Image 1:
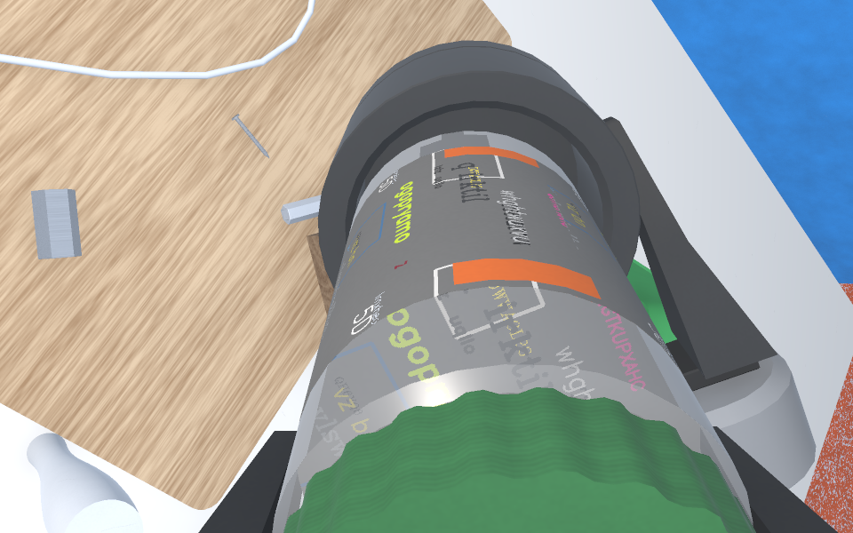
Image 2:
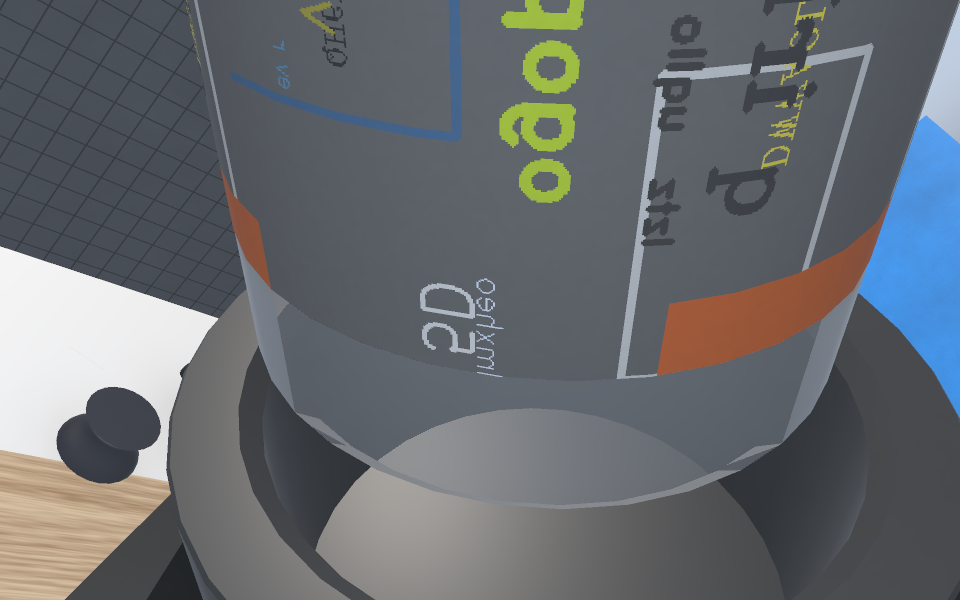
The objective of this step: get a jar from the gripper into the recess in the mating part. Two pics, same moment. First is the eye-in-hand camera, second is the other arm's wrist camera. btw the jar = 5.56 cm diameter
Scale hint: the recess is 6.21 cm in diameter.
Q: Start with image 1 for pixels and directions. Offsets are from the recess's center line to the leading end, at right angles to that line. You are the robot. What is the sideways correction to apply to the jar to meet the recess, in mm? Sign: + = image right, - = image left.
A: +2.7 mm
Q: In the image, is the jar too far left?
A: Yes
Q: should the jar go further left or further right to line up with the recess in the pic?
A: further right
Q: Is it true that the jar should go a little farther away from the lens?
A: Yes
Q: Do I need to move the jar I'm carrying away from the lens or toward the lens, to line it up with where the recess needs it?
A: I need to move it away from the lens.
